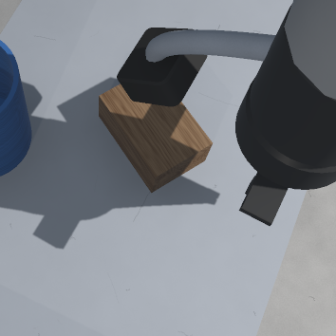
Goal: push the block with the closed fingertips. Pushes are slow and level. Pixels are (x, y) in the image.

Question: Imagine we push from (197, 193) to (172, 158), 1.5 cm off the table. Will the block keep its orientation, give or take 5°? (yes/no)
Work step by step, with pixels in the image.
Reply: In the image, it goes mostly up.
The center of mass is at (152, 128).
The push's line passes through the center of mass.
Pushing up, through the center of mass, slides it with almost no turn.
Answer: yes
